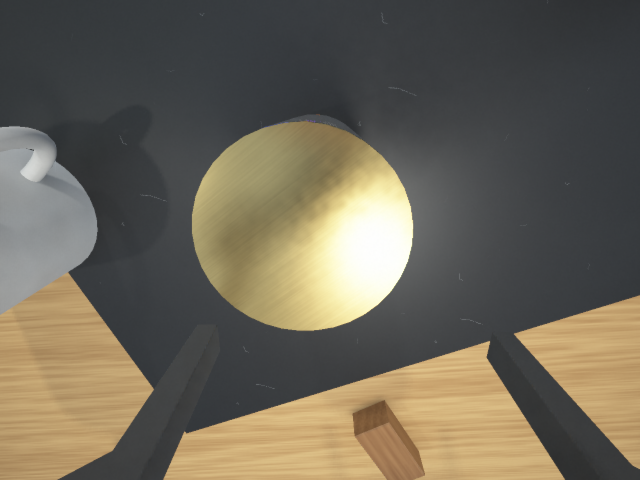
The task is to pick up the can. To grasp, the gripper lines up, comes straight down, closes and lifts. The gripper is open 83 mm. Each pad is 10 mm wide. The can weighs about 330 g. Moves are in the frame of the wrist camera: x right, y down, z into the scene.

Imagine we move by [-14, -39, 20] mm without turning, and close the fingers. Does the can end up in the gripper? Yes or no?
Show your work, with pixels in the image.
Open fingertips: [195, 215] and [422, 220]
Their height above the table: 98 mm
Way in: clear.
The fingers overlap it by 24 mm from their tips.
Width at the pads: 65 mm
Once gripped, the pads press on it head-on.
Weight: about 330 g
Center of mass: [310, 192], 1 mm horizontally from the middle of where it's gripped
The pads can hold that.
Answer: Yes

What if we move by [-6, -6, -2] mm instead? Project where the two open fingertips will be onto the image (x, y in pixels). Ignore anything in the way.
[195, 321] and [471, 328]

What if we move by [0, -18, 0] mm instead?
[218, 280] and [489, 287]
